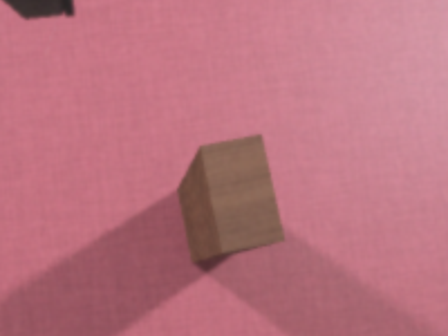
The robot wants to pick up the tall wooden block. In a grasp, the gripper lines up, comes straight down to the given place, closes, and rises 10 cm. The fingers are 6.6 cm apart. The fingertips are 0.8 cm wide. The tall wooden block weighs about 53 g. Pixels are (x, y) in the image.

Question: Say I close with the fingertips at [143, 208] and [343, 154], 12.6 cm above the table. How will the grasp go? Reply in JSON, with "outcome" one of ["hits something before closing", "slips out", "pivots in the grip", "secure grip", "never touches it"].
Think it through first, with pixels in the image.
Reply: Way in: clear.
The fingers overlap it by 0.3 cm from their tips.
Width at the pads: 2.0 cm
Once gripped, the pads press on it head-on.
Weight: about 53 g
Center of mass: [220, 209], 0.3 cm horizontally from the middle of where it's gripped
The pads can hold that.
Answer: {"outcome": "secure grip"}
